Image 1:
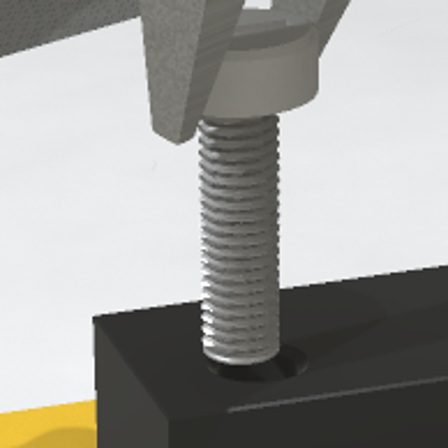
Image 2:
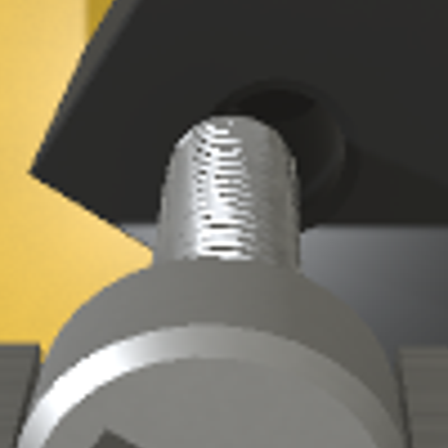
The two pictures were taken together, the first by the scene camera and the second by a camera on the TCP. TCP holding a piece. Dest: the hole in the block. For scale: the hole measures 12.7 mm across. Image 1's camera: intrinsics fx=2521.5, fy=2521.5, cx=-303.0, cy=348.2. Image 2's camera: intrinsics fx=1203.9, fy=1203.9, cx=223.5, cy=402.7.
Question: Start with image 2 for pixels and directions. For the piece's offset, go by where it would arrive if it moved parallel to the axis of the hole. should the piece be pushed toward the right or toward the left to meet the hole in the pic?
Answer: toward the right
